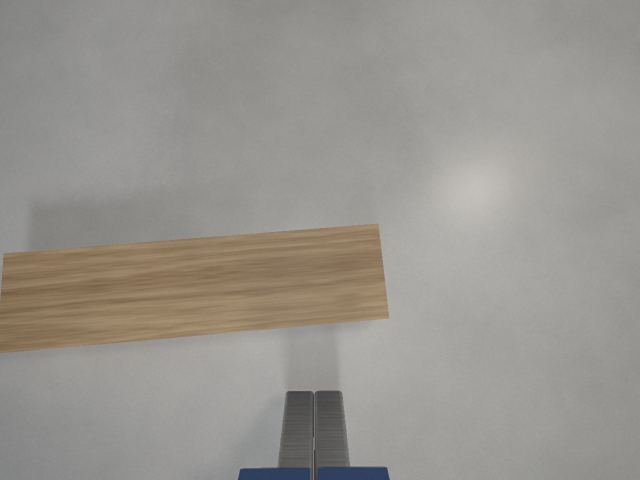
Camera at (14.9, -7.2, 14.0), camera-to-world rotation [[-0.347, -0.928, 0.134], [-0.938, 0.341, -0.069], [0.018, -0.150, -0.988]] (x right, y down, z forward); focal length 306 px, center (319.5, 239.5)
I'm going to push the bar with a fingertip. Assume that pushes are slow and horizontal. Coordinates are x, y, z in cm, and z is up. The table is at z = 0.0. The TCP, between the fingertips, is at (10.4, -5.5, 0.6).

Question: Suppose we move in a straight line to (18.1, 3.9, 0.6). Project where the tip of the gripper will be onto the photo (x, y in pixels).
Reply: (42, 307)

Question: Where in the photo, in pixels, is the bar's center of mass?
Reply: (201, 285)

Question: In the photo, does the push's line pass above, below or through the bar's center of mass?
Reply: Below it

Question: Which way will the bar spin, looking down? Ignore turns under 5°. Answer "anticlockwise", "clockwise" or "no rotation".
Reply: clockwise

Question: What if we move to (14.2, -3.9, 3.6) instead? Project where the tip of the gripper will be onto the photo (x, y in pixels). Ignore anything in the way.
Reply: (227, 344)

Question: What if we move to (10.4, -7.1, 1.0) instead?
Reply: (351, 394)
